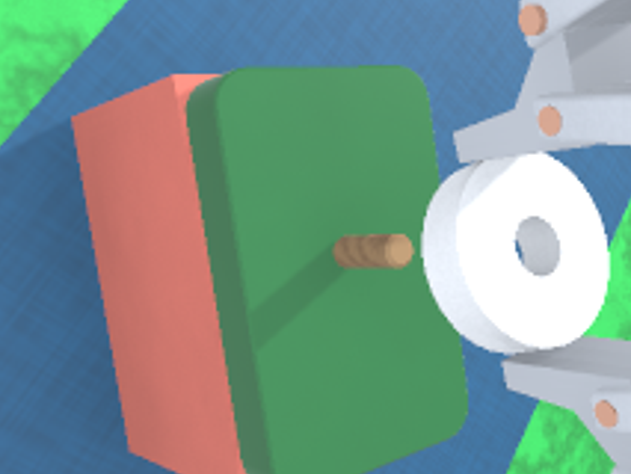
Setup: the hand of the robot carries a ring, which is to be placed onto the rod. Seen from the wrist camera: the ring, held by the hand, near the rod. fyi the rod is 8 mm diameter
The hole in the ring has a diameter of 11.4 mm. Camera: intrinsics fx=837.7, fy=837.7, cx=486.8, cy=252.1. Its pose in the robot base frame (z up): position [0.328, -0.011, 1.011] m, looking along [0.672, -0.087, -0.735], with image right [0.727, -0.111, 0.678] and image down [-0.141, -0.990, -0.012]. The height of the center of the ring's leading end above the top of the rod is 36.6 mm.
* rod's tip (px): [401, 250]
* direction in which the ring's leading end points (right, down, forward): [-0.62, 0.19, 0.76]
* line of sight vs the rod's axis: 37 degrees
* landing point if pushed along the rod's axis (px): [389, 258]
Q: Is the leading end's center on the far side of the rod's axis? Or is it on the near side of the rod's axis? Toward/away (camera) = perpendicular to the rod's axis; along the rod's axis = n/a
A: near side
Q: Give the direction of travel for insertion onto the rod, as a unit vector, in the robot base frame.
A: [0.00, 0.00, -1.00]
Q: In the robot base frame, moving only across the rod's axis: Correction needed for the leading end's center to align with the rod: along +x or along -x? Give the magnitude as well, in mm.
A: +x, 3.6 mm
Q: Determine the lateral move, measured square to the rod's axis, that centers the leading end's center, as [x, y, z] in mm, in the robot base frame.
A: [3.6, 1.2, 0.0]
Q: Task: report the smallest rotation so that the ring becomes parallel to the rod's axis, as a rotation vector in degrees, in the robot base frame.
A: [11, 2, 0]
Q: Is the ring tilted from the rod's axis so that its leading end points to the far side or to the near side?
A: far side
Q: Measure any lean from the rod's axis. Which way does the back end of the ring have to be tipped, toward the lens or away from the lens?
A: Away from the lens
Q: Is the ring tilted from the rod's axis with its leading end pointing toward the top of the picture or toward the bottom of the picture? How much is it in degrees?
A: down, 10 degrees
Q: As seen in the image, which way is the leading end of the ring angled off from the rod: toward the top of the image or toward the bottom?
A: bottom
